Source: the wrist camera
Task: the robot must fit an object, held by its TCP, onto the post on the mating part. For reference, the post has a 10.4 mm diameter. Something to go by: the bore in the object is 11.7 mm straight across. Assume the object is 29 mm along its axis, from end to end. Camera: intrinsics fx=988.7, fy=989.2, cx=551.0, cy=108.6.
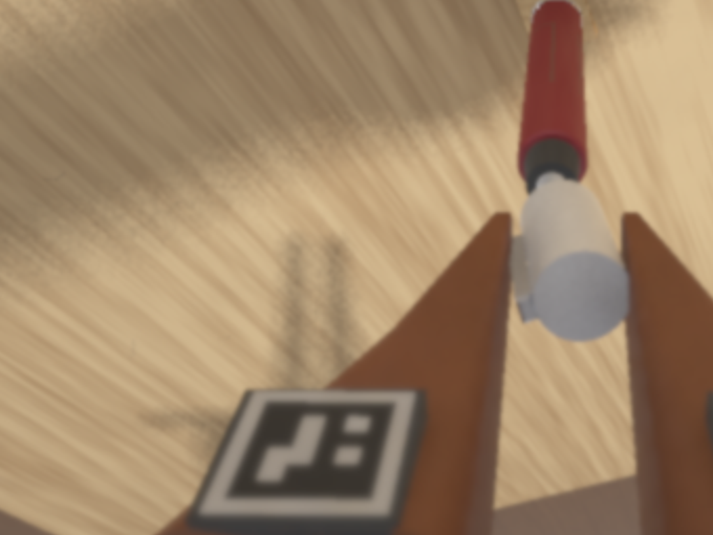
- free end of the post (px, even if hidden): (551, 201)
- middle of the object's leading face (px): (561, 218)
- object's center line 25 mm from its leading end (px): (579, 284)
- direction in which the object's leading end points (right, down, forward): [-0.09, -0.26, 0.96]
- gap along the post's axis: 8 mm
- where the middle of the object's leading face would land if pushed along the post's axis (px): (561, 194)

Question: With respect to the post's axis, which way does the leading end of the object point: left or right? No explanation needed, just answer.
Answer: left

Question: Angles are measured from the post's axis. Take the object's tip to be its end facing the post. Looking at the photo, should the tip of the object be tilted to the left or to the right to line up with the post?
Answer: To the right.

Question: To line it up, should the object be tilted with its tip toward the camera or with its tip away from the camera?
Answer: Tilt it 8° with its tip toward the camera.

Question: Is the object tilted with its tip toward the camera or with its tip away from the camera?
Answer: It's tilted 8° with its tip away from the camera.

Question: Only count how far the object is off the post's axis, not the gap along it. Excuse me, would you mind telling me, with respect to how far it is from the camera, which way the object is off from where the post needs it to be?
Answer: Too near the camera

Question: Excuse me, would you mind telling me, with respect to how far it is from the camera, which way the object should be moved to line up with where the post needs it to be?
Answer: Farther from the camera
